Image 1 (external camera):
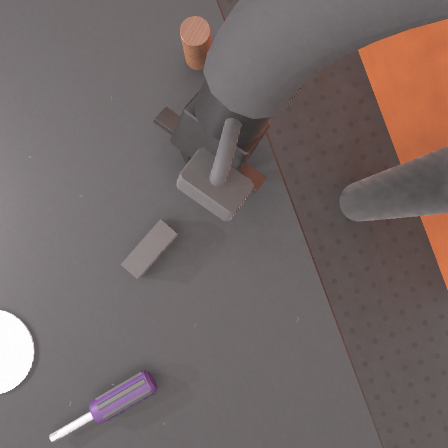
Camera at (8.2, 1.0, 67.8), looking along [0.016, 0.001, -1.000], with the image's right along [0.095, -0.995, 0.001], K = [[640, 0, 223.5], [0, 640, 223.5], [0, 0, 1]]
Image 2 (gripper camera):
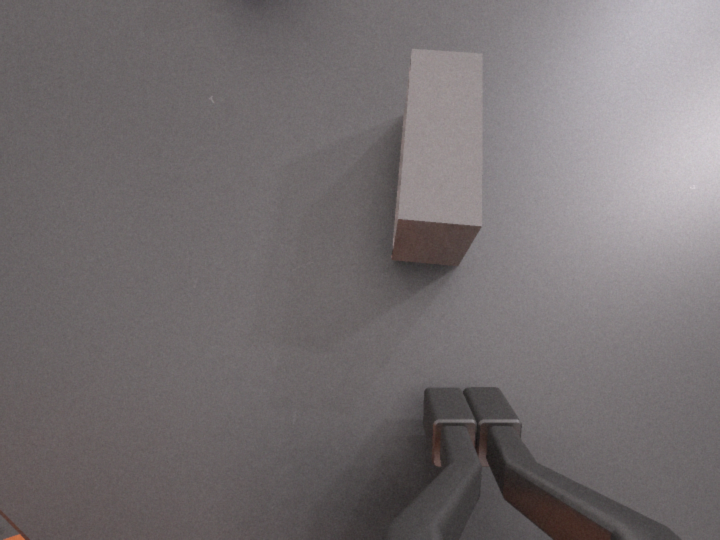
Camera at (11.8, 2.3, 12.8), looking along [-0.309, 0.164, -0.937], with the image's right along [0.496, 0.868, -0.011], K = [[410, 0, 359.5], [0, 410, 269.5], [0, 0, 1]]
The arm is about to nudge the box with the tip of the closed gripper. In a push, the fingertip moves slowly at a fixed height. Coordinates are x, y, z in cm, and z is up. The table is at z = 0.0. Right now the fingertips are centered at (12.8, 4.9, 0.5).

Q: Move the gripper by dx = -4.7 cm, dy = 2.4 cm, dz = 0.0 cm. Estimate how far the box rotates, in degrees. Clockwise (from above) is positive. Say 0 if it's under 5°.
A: 0

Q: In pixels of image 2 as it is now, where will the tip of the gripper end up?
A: (439, 240)

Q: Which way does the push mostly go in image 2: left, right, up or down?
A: up
